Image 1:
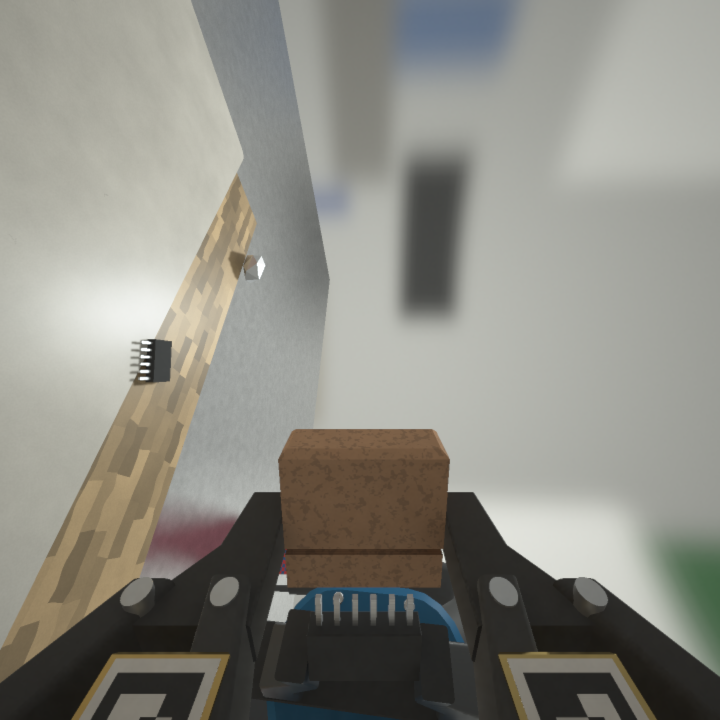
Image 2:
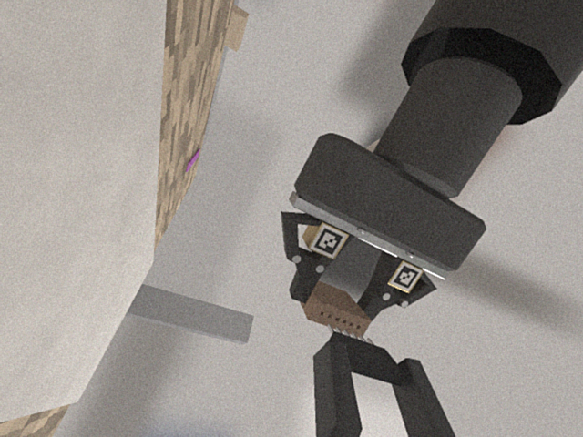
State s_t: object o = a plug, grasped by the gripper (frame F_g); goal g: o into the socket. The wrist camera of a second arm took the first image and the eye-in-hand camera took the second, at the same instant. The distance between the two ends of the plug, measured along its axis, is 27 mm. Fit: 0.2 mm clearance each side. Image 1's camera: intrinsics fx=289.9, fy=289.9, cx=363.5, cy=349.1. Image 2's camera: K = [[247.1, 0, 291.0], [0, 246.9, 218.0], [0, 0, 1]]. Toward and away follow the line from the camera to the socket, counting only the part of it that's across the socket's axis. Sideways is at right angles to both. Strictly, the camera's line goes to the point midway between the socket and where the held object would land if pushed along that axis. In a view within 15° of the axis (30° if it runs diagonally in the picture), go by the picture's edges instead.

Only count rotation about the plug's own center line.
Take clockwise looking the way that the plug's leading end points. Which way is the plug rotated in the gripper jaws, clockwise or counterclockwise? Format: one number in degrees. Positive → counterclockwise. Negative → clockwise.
-6

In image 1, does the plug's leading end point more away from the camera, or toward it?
Toward

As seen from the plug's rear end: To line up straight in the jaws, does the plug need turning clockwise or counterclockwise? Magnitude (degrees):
6° counterclockwise
